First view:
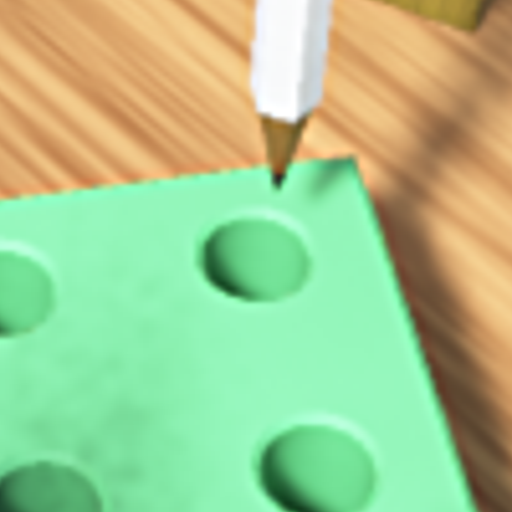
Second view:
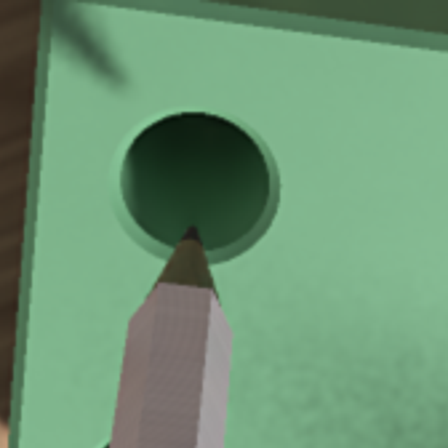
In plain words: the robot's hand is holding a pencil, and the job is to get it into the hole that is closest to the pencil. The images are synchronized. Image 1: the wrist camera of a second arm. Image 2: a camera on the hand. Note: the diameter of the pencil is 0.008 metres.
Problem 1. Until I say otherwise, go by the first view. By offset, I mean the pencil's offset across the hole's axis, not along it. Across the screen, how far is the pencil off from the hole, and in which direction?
1.7 mm to the right
